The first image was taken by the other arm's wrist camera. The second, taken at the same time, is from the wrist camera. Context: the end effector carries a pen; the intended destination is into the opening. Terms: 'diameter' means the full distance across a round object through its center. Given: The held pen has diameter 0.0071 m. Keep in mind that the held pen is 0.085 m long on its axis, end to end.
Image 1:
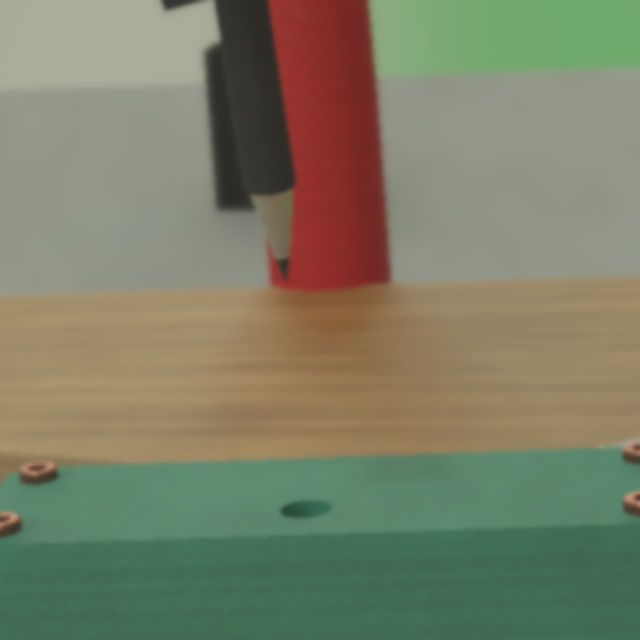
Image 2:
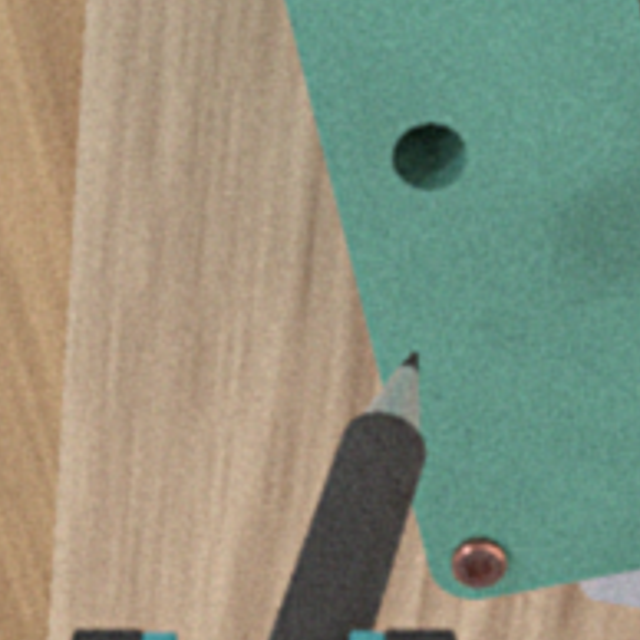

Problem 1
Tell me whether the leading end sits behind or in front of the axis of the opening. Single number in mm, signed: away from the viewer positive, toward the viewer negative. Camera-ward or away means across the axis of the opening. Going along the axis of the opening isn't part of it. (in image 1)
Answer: -3.5

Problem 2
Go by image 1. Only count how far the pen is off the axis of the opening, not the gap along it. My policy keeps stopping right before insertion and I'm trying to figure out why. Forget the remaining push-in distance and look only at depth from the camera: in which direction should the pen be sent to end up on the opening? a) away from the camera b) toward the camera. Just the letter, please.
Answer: a

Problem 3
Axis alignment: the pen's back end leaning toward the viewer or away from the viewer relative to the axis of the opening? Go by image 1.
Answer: toward

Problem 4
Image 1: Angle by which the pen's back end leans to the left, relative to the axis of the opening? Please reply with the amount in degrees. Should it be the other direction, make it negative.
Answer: 4

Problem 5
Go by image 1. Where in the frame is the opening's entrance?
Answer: (305, 509)

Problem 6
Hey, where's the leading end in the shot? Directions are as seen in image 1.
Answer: (285, 278)

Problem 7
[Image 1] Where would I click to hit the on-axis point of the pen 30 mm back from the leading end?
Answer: (253, 79)

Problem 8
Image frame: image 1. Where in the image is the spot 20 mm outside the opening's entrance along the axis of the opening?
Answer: (295, 377)

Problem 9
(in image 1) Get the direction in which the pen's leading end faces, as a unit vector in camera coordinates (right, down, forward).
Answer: [0.09, 0.88, 0.46]

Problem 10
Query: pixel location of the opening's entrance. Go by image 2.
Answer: (429, 156)

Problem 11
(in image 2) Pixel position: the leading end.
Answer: (414, 354)

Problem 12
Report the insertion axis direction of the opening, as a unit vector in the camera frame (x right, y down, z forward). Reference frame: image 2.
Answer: [0.00, -0.46, 0.89]

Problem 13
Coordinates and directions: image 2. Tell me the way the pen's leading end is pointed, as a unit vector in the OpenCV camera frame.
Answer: [0.23, -0.47, 0.86]

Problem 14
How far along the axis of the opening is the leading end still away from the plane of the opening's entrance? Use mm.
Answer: 35.4 mm

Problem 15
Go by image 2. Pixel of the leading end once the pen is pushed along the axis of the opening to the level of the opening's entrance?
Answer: (395, 165)

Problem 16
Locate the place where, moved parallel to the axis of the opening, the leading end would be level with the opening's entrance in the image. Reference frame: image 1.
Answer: (303, 517)
